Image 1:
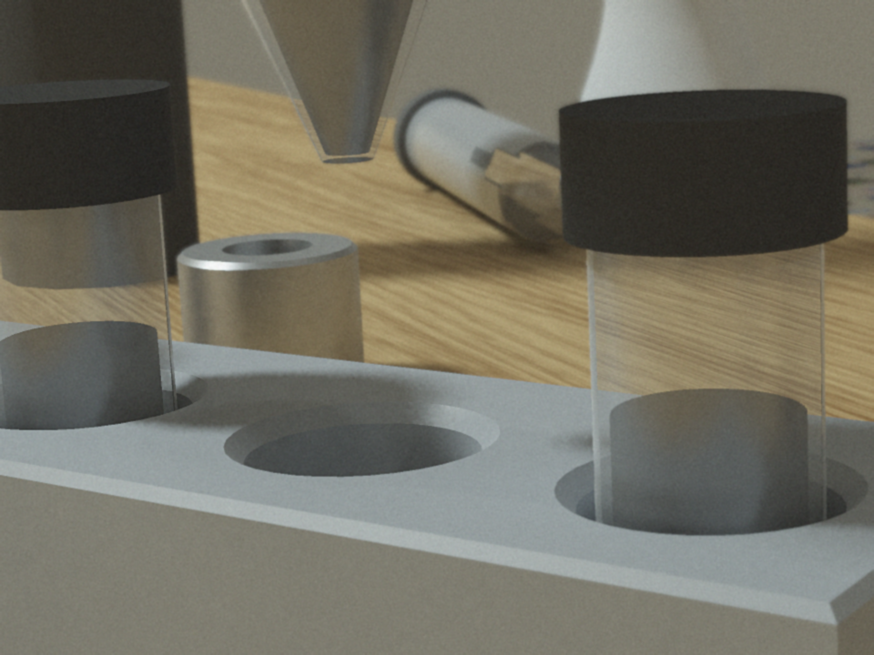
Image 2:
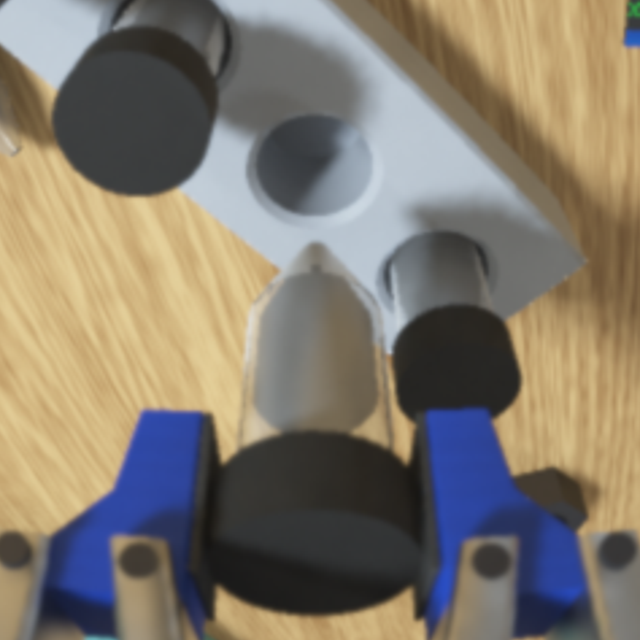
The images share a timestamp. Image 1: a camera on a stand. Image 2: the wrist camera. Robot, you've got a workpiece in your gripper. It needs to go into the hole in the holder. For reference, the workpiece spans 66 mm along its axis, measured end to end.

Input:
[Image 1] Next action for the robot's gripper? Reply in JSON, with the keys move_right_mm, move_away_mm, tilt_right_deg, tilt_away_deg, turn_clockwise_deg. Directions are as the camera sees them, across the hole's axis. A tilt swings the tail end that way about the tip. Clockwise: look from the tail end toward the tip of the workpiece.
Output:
{"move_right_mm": -0.3, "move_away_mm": -0.2, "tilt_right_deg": 0, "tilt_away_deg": 0, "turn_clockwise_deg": 0}
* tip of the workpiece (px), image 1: (347, 160)
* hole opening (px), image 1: (361, 436)
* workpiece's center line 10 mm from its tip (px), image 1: (341, 64)
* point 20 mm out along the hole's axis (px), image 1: (351, 254)
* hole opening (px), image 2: (314, 172)
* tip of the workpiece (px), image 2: (315, 253)
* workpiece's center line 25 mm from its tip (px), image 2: (315, 346)
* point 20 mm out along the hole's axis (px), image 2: (314, 224)
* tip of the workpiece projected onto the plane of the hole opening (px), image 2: (315, 171)
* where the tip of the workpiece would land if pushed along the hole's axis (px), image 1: (364, 436)
